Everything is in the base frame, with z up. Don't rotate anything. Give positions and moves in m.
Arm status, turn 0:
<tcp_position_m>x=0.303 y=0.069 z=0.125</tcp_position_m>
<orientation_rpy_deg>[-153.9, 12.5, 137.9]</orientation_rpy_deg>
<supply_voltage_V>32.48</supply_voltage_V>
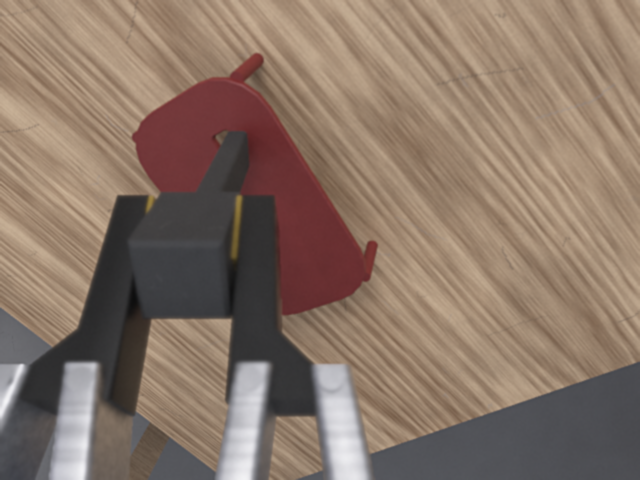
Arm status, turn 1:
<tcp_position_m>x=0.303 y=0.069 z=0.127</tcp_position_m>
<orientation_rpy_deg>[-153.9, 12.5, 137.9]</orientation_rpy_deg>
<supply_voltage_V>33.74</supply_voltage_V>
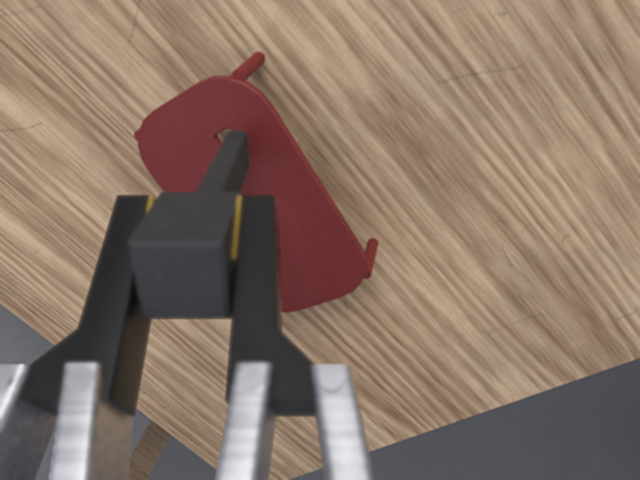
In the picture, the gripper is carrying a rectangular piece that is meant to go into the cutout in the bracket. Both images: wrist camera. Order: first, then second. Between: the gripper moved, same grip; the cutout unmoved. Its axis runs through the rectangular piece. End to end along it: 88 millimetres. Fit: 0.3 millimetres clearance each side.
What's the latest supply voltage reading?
33.74 V
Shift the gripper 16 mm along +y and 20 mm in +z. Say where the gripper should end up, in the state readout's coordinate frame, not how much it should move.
x=0.303 y=0.085 z=0.147
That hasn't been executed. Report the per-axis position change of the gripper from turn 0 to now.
x=0.000 y=0.000 z=0.002
